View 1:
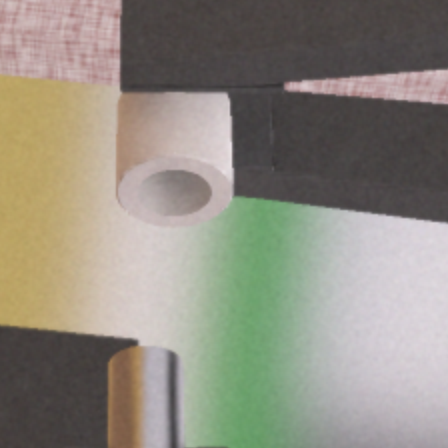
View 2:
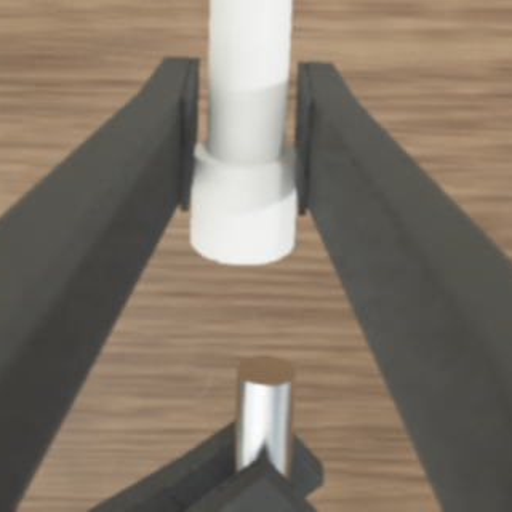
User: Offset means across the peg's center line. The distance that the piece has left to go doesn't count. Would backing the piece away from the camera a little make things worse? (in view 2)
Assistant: No
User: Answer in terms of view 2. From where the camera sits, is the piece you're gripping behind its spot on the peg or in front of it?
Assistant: In front
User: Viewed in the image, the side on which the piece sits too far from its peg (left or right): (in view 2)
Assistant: Left
